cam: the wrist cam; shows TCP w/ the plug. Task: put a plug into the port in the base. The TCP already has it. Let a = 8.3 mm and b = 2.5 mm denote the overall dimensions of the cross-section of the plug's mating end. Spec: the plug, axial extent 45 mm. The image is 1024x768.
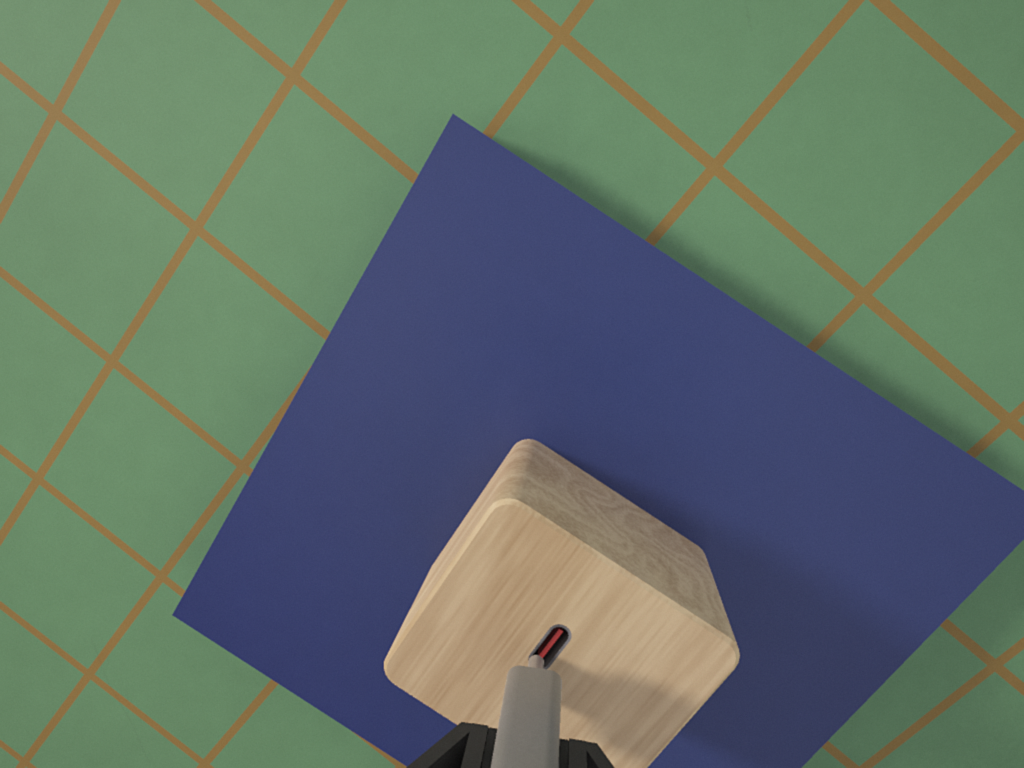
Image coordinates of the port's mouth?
(549, 647)
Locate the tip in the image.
(534, 676)
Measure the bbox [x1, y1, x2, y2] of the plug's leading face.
[525, 654, 543, 698]
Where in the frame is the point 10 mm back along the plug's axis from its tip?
(530, 718)
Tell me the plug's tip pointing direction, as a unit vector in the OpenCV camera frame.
[0.11, -0.20, 0.97]
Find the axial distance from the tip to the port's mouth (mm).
2
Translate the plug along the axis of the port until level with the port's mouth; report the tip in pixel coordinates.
(535, 669)
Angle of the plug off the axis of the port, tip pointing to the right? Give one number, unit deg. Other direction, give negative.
-1
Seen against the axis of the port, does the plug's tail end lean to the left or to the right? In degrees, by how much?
1° right
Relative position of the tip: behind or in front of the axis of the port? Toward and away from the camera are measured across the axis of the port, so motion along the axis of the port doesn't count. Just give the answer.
Behind
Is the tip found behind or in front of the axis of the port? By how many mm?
5 mm behind
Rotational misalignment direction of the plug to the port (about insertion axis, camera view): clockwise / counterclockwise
counterclockwise
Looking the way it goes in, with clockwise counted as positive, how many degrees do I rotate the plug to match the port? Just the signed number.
+27
